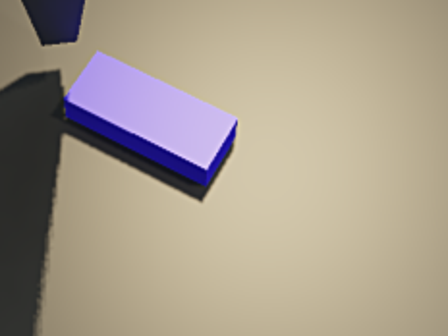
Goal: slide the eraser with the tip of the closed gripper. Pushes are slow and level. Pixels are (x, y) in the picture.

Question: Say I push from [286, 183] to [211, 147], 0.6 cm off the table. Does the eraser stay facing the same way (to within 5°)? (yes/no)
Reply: yes
